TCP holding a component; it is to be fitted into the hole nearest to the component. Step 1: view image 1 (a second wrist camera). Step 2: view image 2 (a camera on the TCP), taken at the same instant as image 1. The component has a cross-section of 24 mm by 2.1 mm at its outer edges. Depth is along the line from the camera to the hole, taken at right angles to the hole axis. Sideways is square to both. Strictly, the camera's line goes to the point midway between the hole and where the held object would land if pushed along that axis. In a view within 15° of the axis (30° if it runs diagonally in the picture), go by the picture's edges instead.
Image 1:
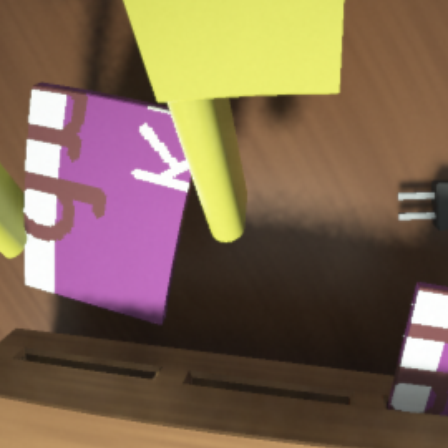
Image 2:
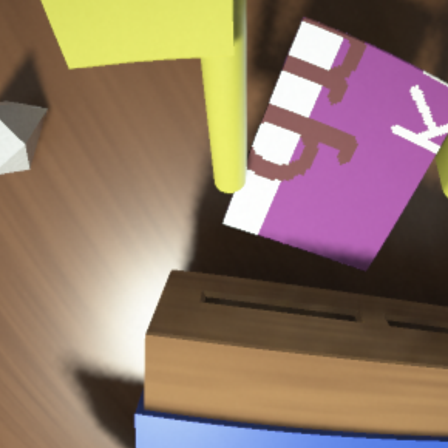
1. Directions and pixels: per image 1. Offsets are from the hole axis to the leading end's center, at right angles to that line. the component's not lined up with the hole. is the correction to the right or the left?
to the left
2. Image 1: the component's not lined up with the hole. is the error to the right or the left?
to the right
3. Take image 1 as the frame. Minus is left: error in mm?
2.4 mm
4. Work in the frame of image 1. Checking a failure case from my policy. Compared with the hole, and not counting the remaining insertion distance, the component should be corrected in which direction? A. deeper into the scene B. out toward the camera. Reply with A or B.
B
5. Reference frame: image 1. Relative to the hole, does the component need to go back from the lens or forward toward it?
Forward toward the lens, 2.8 mm.
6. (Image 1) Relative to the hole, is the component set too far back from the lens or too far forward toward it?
Too far back from the lens, 2.8 mm.
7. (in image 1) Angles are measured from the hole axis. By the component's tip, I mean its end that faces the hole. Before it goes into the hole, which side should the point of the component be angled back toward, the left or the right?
It should be angled back toward the right.
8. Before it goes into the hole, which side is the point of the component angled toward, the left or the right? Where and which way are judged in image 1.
It's angled toward the left.
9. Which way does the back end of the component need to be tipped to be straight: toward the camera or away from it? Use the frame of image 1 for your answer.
The back end needs to be tipped away from the camera.
